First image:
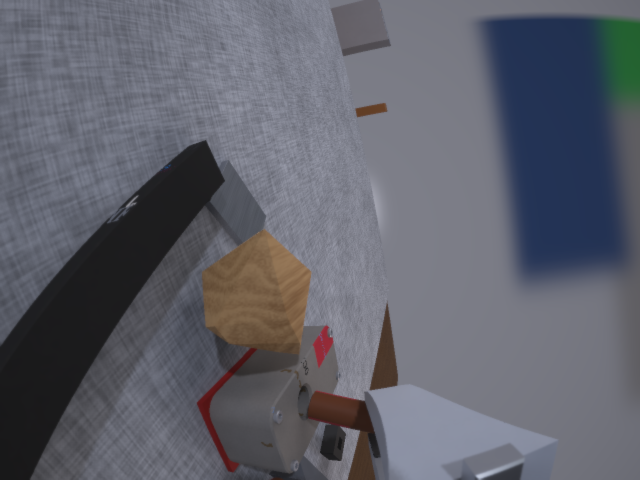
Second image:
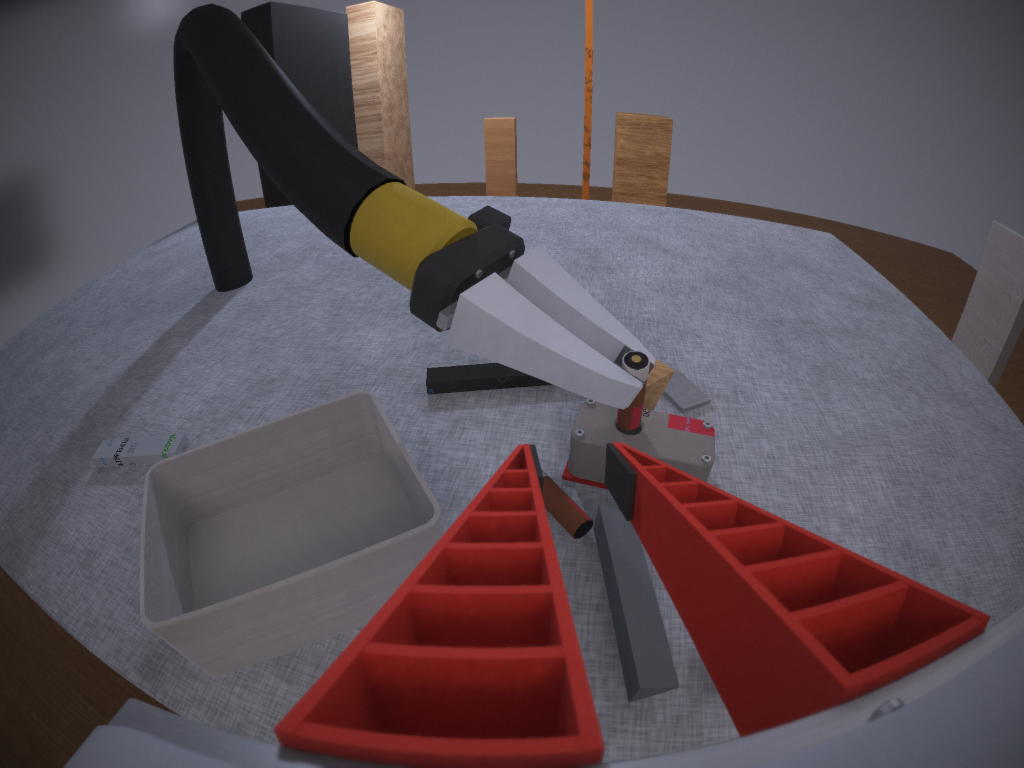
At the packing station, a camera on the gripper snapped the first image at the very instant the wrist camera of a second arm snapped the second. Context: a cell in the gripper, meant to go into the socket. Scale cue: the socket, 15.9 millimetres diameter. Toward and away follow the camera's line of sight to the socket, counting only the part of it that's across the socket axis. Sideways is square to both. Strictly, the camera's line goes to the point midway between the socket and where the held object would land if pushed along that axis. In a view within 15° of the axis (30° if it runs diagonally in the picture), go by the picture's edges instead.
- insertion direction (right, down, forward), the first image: [-0.94, 0.11, 0.33]
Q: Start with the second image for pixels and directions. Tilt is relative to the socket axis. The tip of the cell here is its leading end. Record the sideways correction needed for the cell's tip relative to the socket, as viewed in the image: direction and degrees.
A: Left, 2°
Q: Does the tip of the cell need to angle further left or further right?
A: Further left
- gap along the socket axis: 4 mm
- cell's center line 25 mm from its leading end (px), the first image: (364, 416)
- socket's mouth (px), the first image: (305, 401)
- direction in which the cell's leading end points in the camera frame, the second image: [0.11, 0.67, 0.73]
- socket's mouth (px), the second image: (629, 424)
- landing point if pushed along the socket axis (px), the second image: (627, 425)
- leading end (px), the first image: (312, 404)
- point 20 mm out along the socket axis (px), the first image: (346, 404)
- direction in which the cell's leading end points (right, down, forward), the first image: [-0.95, -0.11, 0.30]
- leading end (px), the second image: (628, 420)
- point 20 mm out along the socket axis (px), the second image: (634, 398)
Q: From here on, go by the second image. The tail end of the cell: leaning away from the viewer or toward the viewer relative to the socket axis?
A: toward
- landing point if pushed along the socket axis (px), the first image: (305, 404)
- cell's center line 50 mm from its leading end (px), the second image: (636, 360)
